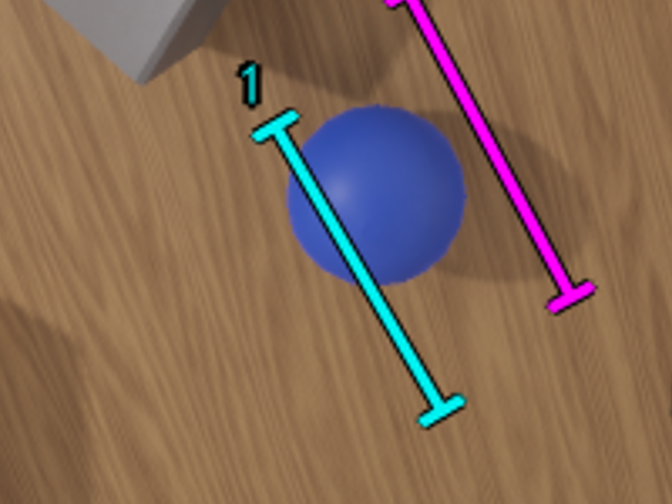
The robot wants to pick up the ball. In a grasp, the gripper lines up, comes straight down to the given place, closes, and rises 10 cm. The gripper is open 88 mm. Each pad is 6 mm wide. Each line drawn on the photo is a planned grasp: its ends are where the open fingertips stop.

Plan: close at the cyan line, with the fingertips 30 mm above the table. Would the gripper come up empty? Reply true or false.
true
